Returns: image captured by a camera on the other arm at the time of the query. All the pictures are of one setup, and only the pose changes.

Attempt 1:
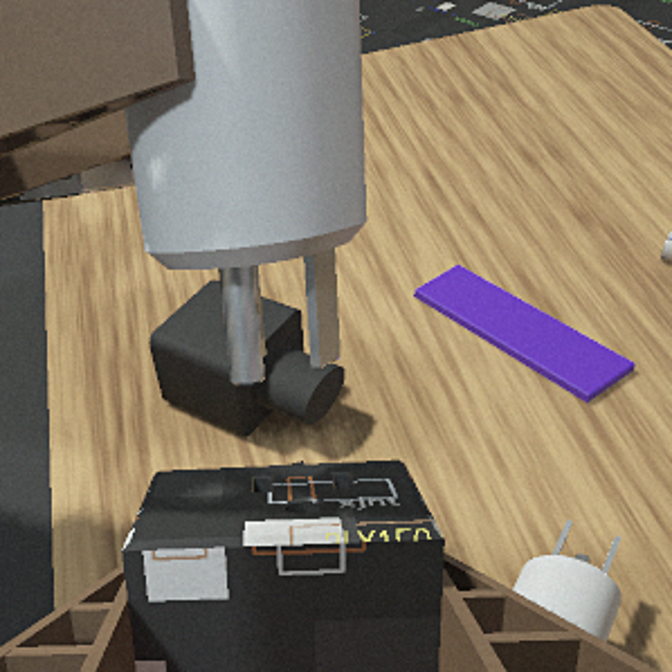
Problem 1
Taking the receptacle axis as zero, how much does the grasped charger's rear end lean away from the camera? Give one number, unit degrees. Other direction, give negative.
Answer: -3

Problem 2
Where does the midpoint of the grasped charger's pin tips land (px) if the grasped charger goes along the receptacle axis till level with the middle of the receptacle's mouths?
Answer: (274, 495)

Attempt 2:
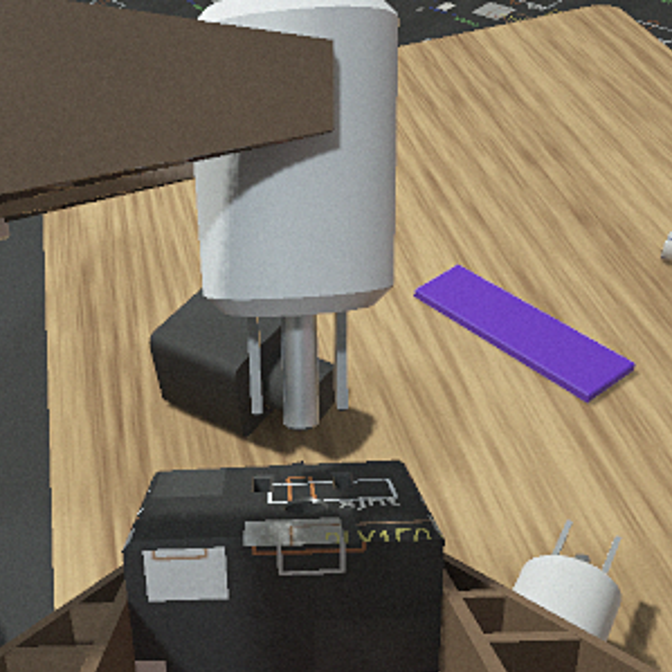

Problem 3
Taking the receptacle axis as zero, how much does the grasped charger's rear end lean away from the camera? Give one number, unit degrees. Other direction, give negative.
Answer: 0

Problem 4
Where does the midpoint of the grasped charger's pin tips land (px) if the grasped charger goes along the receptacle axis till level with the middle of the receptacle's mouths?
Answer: (302, 492)

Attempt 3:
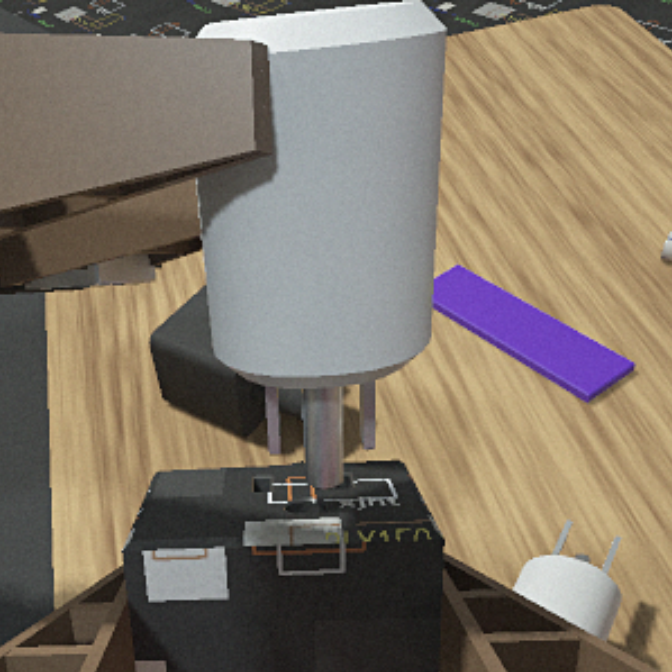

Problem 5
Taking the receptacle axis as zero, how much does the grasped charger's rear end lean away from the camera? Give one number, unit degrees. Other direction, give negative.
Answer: -11

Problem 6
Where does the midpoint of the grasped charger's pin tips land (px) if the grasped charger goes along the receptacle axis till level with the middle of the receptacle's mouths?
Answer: (323, 521)

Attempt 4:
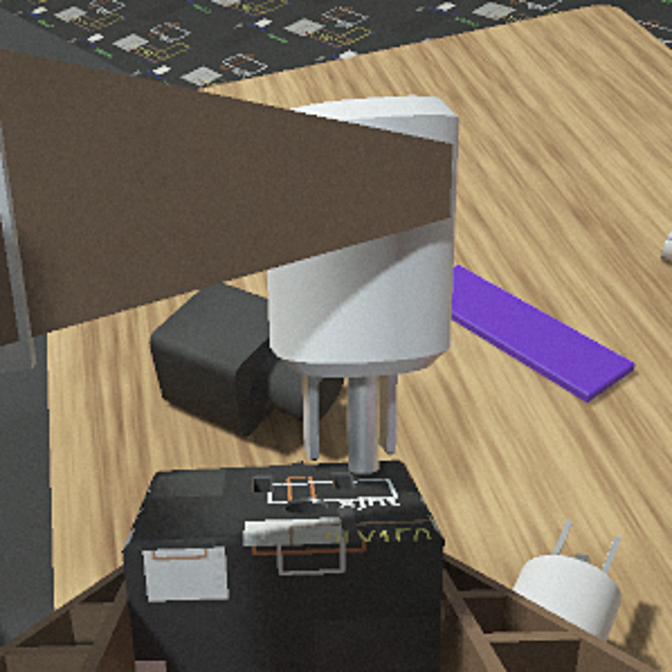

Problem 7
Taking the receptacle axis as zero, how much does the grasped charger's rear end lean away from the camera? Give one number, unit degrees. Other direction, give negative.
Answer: 1

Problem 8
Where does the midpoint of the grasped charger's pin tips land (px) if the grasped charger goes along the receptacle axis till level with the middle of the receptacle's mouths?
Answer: (355, 470)

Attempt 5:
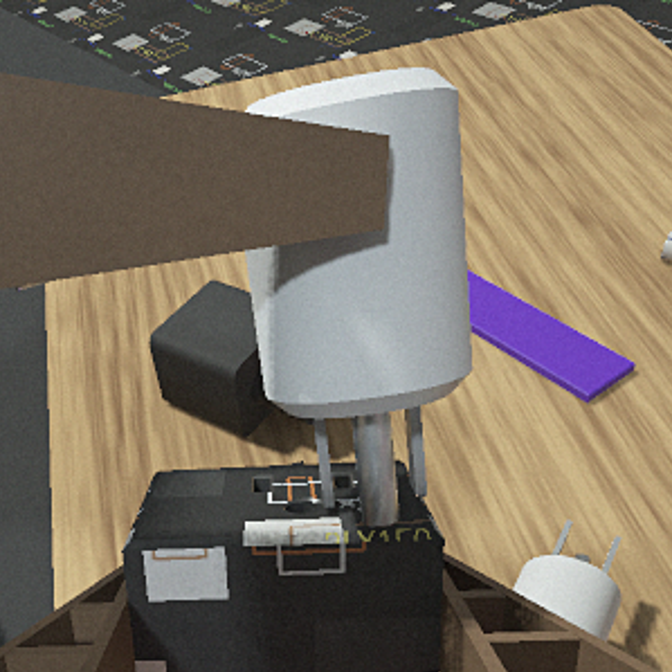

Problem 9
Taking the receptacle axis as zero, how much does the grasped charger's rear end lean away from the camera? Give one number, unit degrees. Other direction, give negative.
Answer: 1

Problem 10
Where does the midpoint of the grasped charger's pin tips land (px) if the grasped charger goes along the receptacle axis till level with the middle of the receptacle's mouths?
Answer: (376, 518)

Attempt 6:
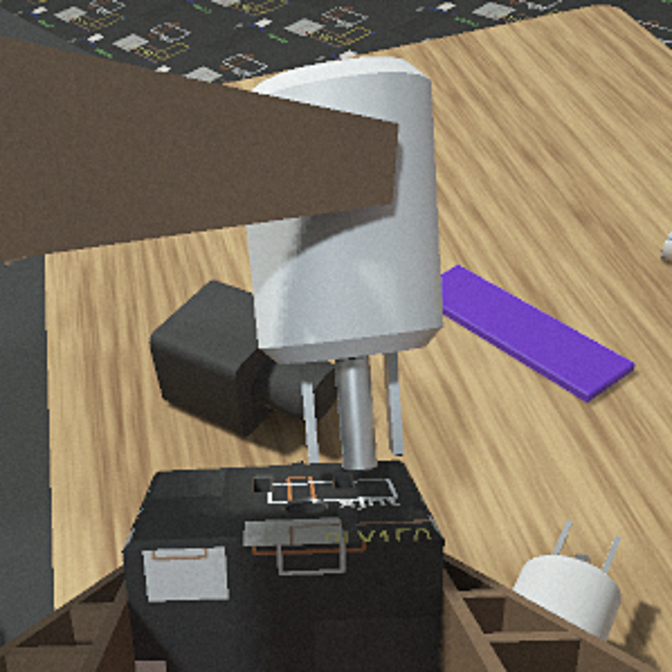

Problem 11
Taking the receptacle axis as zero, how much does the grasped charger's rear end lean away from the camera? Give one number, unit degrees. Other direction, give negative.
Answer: 8

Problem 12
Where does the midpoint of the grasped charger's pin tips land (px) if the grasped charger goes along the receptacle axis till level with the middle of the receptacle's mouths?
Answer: (357, 490)

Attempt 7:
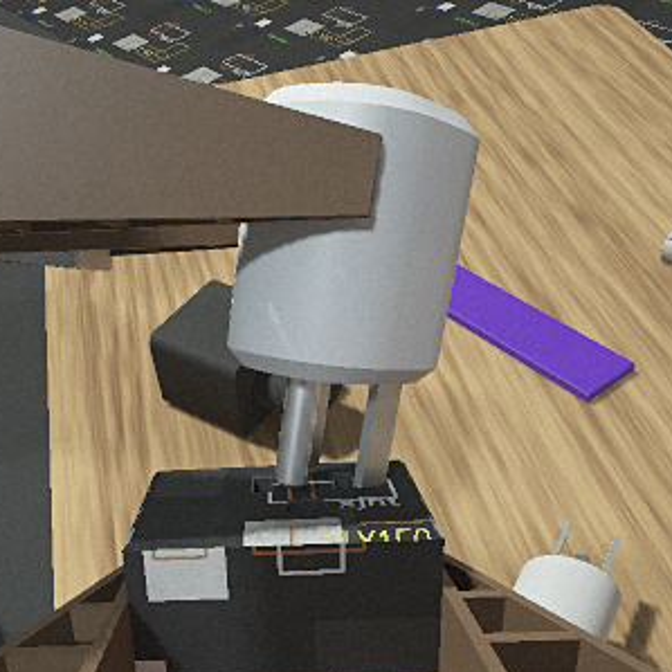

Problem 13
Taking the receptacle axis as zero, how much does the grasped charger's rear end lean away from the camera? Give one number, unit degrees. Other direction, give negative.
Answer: 5

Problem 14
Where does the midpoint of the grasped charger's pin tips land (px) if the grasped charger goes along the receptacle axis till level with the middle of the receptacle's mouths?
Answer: (314, 492)

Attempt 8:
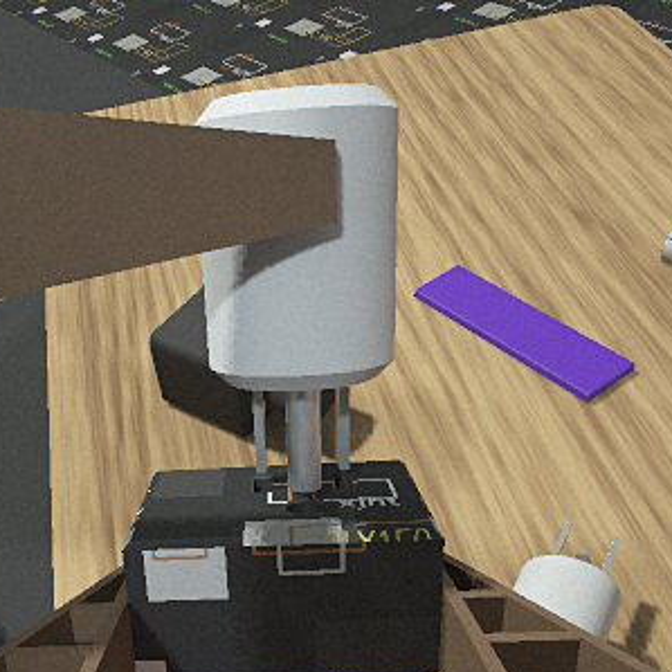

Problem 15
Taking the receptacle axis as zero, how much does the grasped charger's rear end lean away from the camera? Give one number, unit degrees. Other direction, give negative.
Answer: 0

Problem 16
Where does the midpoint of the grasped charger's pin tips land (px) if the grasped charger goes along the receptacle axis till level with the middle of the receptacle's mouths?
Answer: (303, 492)
